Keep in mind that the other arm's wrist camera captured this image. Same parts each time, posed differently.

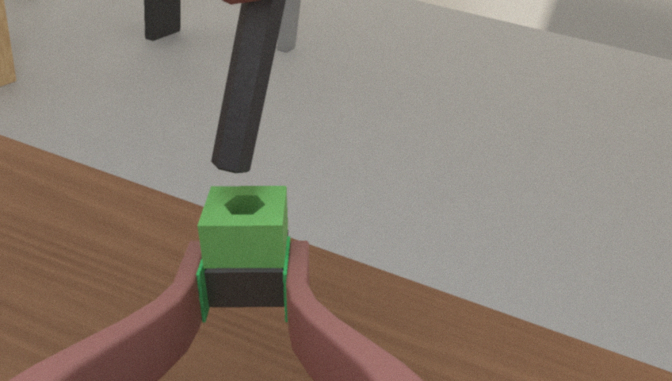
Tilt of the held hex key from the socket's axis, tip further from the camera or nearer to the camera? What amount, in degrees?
Nearer, 13.4°
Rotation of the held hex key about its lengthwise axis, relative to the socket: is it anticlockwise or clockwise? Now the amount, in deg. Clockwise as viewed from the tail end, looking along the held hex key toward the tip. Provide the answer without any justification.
Clockwise, 3.8°
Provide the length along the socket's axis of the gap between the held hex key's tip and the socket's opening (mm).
9 mm

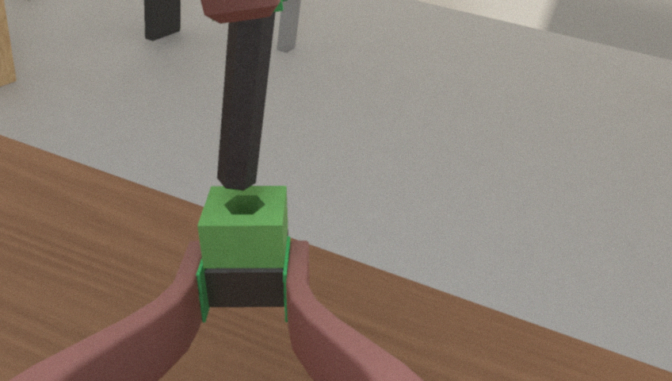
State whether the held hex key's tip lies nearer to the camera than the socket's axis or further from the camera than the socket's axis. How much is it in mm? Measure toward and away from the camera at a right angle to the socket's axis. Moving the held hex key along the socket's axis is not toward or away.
Further, 1 mm
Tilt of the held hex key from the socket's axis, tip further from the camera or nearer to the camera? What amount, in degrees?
0.0°
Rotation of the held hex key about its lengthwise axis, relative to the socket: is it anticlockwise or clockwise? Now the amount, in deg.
Anticlockwise, 1.5°
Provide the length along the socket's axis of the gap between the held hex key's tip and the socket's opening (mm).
5 mm

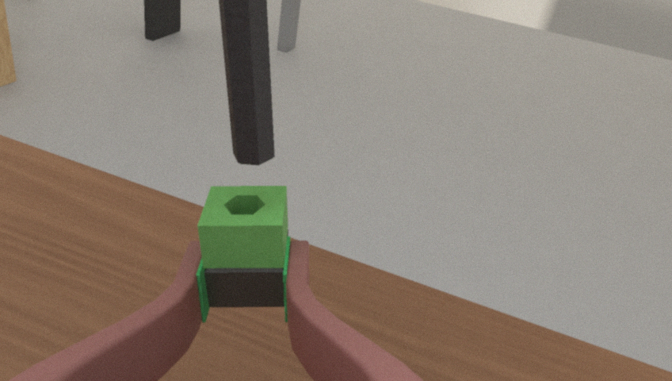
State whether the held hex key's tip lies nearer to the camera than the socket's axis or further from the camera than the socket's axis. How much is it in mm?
Nearer, 7 mm
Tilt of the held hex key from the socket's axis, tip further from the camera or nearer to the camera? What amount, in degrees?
0.0°
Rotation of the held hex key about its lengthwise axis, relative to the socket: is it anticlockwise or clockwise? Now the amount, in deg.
Clockwise, 9.7°
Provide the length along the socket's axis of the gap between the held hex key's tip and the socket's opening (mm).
15 mm

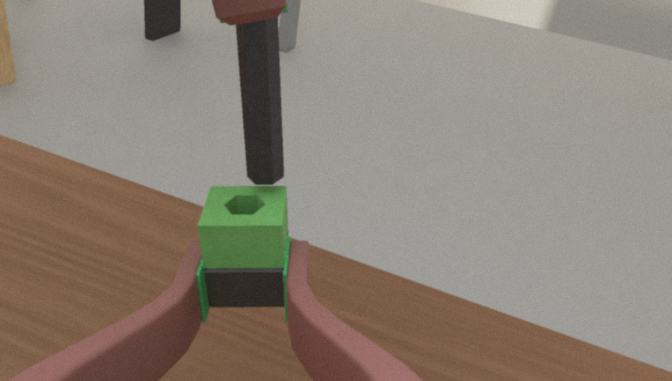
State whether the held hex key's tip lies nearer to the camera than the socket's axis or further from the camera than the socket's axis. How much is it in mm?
Further, 6 mm
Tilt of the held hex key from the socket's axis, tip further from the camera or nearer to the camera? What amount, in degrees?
Nearer, 2.4°
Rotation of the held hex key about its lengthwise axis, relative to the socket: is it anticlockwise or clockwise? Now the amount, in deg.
Clockwise, 0.4°
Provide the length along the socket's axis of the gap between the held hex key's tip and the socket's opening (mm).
3 mm

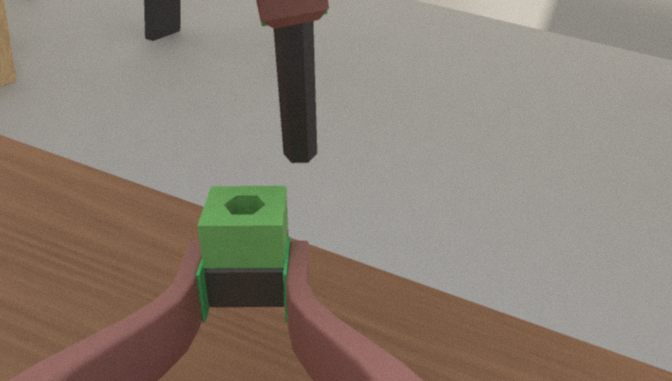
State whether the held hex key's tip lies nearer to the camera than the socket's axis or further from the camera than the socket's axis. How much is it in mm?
Further, 18 mm
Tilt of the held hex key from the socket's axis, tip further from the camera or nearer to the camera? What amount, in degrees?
Further, 9.8°
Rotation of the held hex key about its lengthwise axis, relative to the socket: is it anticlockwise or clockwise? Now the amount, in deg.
Clockwise, 0.2°
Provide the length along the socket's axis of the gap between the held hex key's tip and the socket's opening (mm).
3 mm

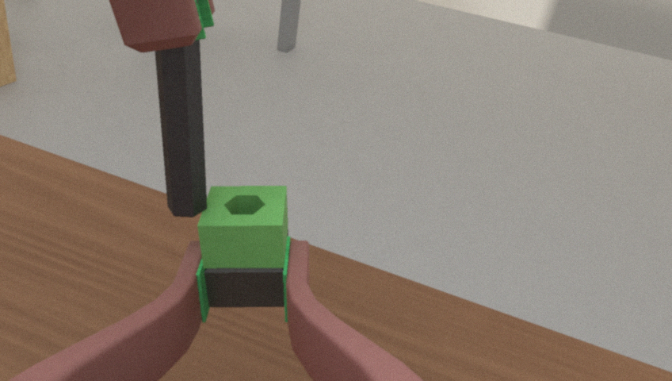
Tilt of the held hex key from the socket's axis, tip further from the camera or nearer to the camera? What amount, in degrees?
Nearer, 2.1°
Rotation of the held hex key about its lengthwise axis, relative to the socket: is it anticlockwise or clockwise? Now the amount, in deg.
0.0°
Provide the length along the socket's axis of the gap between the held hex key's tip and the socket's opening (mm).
0 mm

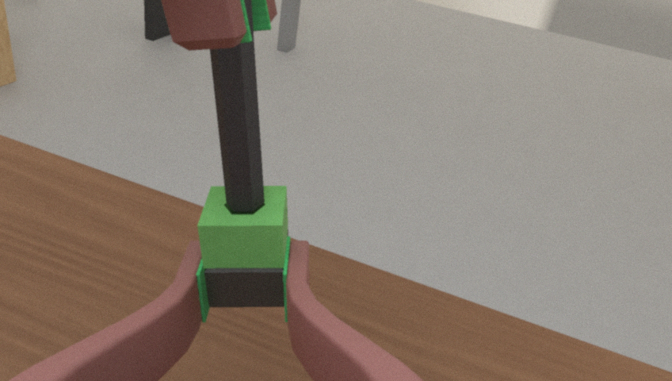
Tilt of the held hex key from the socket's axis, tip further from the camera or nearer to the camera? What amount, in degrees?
Further, 0.3°
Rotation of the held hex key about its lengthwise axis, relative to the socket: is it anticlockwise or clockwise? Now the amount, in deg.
0.0°
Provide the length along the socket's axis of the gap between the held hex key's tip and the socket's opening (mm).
0 mm

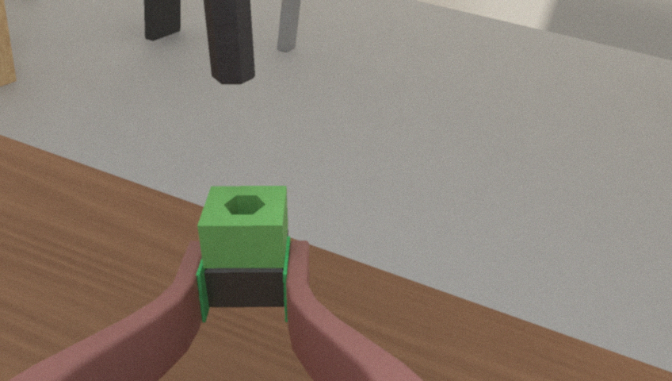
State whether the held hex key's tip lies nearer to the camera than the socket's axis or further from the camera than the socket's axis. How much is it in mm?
0 mm
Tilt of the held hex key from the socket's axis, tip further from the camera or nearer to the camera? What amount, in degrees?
0.0°
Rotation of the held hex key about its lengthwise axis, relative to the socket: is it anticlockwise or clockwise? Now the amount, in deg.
0.0°
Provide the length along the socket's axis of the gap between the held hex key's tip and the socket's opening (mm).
29 mm
